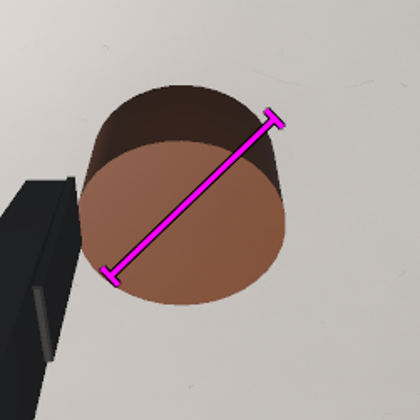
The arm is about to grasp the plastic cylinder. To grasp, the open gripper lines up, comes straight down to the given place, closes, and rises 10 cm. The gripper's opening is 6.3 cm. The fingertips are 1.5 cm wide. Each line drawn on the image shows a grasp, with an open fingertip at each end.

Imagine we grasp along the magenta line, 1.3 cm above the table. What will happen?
It's held firmly, and lifts cleanly.
